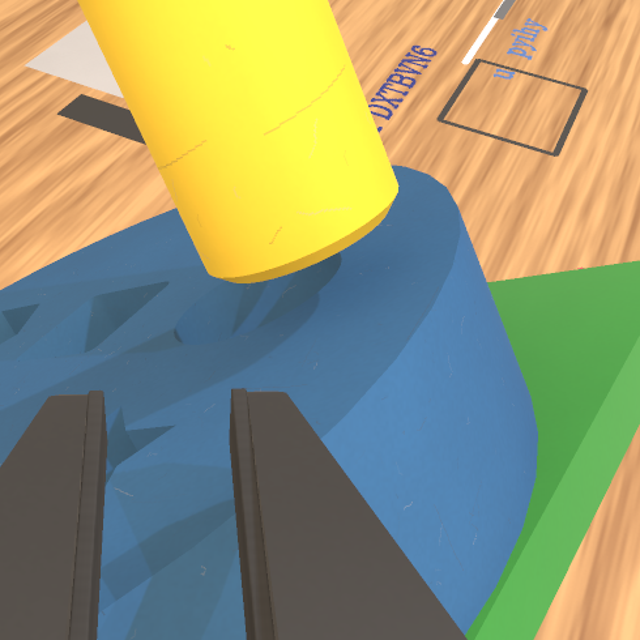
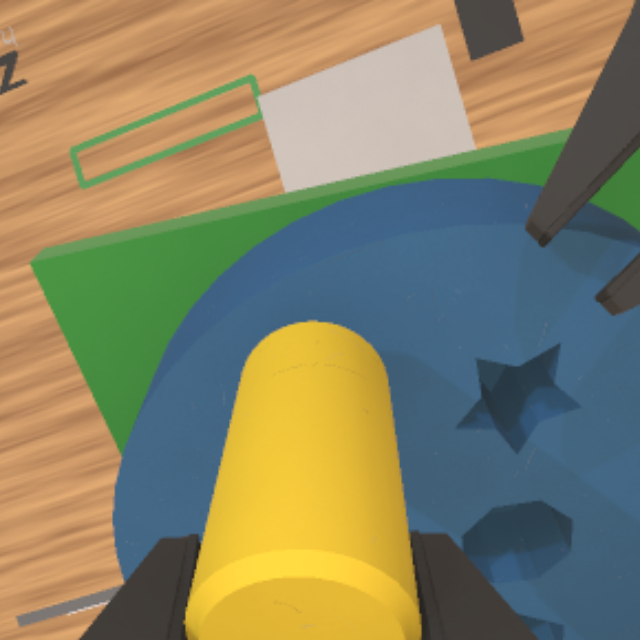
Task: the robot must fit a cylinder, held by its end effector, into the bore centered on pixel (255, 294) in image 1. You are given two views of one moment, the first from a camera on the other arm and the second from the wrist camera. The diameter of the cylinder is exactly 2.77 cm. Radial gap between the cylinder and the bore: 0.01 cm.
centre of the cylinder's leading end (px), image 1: (305, 239)
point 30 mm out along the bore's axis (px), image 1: (166, 111)
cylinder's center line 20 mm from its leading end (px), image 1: (245, 101)
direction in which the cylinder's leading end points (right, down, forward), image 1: [0.43, 0.83, 0.35]
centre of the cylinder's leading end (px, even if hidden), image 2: (314, 388)
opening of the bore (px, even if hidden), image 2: (317, 434)
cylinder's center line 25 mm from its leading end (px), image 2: (310, 463)
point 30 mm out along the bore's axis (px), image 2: (318, 525)
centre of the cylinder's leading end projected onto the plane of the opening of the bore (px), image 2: (314, 368)
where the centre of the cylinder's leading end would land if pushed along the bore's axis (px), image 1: (327, 289)
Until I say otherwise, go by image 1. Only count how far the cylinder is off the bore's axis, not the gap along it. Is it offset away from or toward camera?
Toward
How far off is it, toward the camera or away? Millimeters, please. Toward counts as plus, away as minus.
+12.0 mm
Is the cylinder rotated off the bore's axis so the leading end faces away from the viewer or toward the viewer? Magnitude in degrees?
1° toward
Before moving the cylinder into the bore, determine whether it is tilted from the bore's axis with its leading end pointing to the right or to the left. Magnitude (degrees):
1° left
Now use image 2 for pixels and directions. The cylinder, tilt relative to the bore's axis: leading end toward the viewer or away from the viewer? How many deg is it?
0°
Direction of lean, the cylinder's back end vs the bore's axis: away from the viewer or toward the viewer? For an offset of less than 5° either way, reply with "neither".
neither
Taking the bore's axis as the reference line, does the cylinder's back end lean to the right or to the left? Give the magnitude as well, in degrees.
1° left
